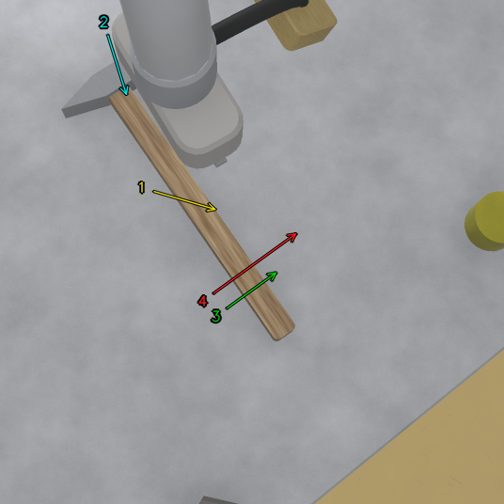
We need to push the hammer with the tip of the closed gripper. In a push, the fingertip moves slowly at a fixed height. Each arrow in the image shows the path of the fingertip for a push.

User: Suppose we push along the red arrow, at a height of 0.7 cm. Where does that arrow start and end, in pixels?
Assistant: From (213, 293) to (295, 233)

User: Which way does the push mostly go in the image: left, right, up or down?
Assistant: right

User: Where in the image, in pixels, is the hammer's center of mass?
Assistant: (128, 101)

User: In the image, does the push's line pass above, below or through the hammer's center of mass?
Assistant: Below it

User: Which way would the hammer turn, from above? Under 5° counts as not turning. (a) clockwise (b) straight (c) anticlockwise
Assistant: c
